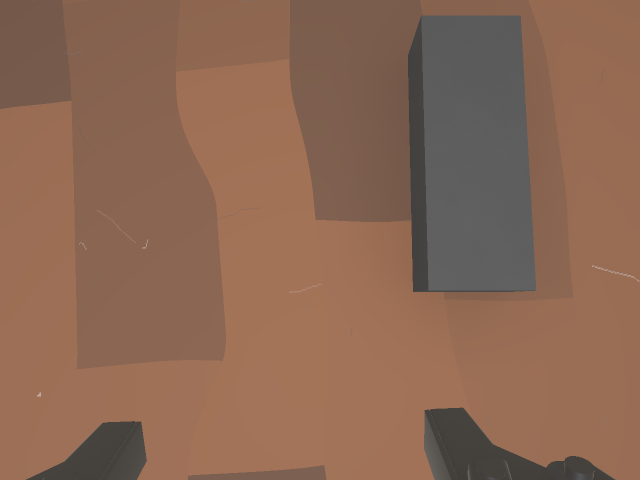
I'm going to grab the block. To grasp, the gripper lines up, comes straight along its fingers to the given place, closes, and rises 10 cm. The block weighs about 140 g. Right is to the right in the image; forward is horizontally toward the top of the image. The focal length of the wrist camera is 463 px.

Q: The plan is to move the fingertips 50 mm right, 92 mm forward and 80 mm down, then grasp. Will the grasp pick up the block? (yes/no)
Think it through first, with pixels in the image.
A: Open fingertips: (346, 155) and (496, 149)
Their height above the table: 25 mm
Way in: a finger hits the block at (525, 161).
Answer: no
